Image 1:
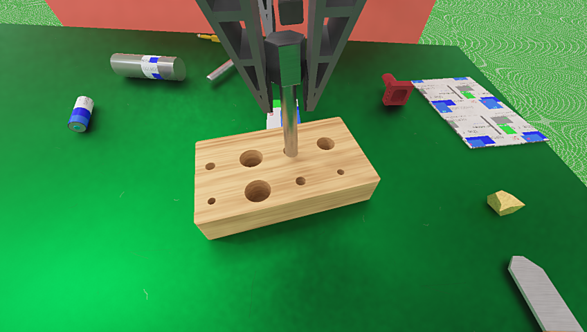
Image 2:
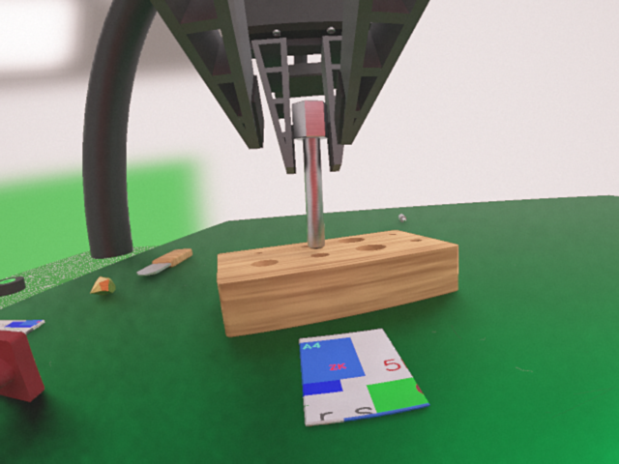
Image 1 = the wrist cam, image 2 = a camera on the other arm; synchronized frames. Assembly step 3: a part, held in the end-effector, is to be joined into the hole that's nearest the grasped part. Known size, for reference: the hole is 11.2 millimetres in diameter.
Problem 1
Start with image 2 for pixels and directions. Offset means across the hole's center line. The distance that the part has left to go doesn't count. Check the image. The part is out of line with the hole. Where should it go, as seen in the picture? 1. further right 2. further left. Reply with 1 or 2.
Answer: 1

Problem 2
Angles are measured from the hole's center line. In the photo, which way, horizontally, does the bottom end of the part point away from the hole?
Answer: Left

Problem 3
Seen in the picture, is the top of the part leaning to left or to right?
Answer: right

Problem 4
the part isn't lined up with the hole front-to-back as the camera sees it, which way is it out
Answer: back, away from the camera

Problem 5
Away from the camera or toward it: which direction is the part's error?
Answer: Away from the camera.
